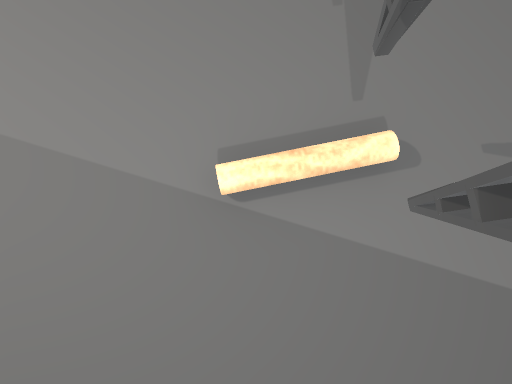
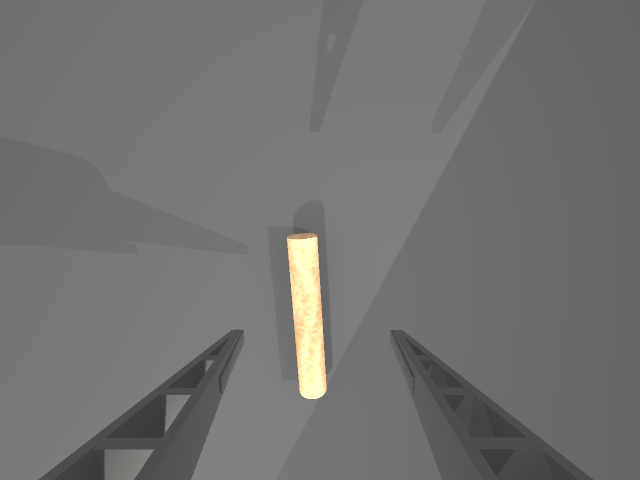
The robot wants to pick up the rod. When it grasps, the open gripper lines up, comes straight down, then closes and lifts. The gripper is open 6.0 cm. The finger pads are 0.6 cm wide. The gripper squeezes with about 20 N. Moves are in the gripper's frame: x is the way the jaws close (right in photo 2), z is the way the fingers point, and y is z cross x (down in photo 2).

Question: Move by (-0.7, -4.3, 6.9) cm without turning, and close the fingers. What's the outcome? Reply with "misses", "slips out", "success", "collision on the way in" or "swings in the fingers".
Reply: misses
